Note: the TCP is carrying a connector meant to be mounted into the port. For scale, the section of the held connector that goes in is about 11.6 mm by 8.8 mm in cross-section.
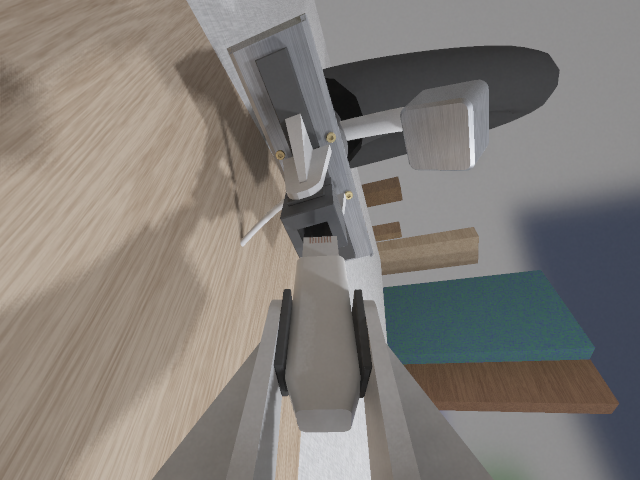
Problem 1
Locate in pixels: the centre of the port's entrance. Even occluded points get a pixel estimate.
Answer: (315, 232)
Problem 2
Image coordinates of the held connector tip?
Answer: (320, 244)
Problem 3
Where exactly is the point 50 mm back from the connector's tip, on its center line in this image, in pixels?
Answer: (323, 384)
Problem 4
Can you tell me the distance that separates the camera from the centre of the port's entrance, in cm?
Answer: 10.5 cm
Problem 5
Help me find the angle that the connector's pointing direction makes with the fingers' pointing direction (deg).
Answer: 8°
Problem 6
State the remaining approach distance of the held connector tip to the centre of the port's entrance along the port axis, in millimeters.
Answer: 8 mm
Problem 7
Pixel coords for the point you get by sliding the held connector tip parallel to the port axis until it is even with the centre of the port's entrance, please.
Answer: (320, 231)
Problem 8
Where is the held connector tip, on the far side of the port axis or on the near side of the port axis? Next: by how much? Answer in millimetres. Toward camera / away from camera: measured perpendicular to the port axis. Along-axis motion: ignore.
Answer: Near side, 1 mm
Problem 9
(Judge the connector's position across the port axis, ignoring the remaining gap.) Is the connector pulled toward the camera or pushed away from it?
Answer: pulled
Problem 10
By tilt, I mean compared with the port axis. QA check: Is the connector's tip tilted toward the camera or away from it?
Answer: The tip is tilted 2° away from the camera.
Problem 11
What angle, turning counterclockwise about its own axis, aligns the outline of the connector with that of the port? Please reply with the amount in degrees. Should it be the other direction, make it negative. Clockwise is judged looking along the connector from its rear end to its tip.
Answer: 15
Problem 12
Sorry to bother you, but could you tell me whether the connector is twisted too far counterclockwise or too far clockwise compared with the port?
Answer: Clockwise
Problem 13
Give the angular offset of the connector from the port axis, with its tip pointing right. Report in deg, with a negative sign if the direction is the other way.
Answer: 0
